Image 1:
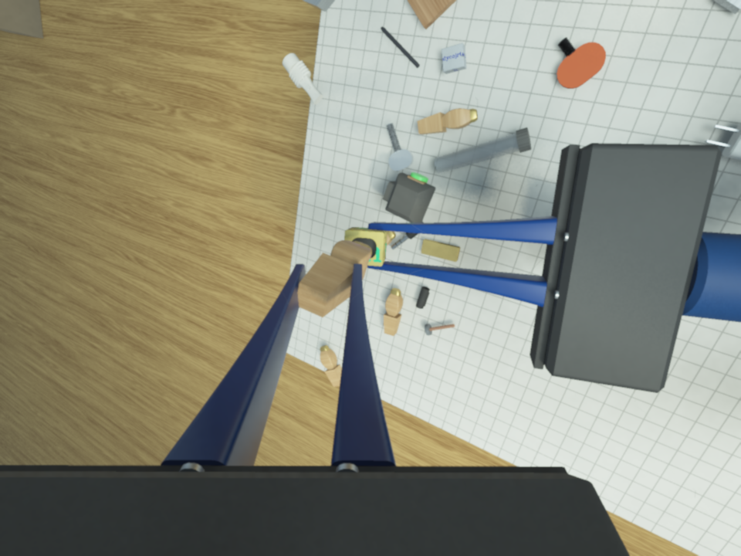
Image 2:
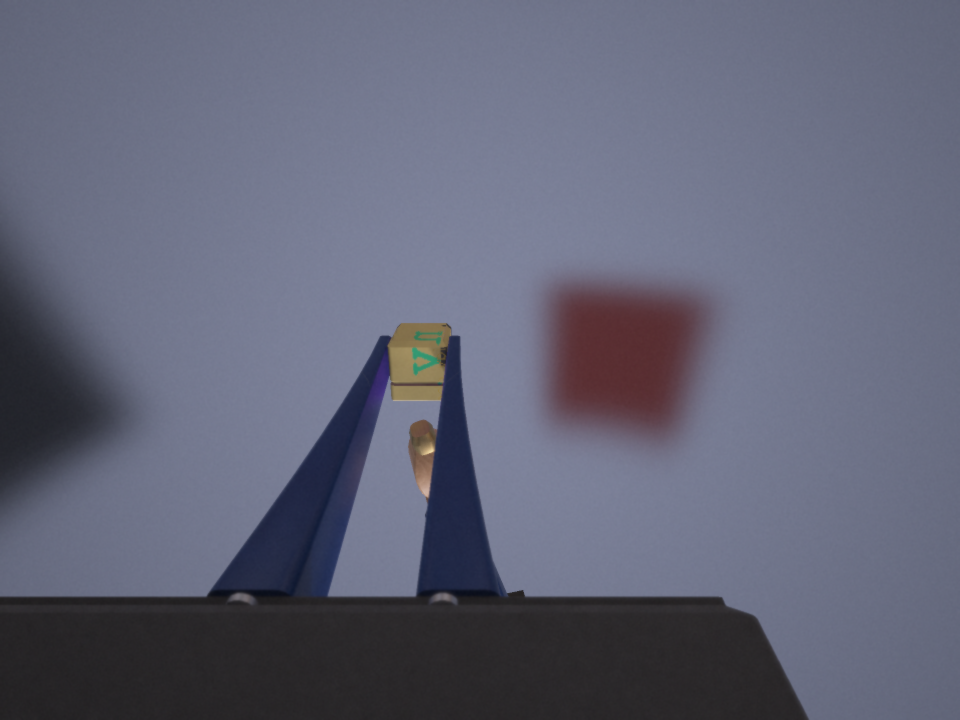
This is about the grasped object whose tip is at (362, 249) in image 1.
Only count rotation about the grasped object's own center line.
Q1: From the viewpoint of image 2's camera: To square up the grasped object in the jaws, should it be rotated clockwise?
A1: Yes
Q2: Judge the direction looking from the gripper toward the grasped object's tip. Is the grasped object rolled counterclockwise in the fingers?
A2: No
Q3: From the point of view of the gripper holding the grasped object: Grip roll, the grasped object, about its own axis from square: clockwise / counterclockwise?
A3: Clockwise
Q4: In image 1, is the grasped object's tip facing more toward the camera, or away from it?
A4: Away
